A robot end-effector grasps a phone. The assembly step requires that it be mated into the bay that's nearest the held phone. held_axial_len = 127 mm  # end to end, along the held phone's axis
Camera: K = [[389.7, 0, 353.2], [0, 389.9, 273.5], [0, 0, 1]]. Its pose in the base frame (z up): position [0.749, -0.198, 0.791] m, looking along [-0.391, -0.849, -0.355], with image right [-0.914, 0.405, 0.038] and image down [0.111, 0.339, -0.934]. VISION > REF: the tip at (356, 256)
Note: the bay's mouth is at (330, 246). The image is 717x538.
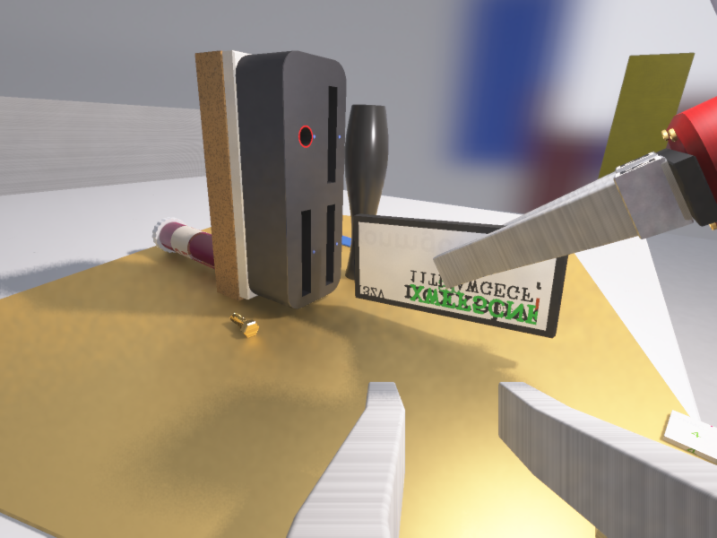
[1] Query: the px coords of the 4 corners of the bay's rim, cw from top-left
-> (327, 205), (335, 204), (333, 282), (325, 285)

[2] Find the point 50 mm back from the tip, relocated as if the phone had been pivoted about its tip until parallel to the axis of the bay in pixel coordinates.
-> (422, 273)

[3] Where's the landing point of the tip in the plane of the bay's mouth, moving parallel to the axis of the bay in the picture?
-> (330, 249)

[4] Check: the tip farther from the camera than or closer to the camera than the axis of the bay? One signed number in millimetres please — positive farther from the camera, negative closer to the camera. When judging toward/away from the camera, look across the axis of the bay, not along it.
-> 0.9

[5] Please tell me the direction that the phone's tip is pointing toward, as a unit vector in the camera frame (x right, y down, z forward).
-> [-0.85, -0.15, 0.50]

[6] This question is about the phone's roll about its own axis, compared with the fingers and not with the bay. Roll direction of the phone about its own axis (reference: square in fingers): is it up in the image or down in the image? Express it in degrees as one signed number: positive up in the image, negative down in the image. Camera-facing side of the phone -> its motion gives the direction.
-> 0

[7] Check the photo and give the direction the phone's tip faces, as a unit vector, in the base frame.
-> [0.56, -0.82, -0.07]

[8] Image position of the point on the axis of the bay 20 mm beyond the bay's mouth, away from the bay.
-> (353, 251)

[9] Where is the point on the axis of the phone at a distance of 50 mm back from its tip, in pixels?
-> (424, 266)

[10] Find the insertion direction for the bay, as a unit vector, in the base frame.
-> [0.52, -0.86, 0.00]

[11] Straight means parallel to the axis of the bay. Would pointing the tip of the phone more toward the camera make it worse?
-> Yes

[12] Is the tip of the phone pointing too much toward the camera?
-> Yes

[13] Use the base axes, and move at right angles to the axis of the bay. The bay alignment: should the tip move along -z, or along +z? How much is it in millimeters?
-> +z, 2.8 mm

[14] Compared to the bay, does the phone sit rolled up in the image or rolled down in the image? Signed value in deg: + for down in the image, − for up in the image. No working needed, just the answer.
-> 0
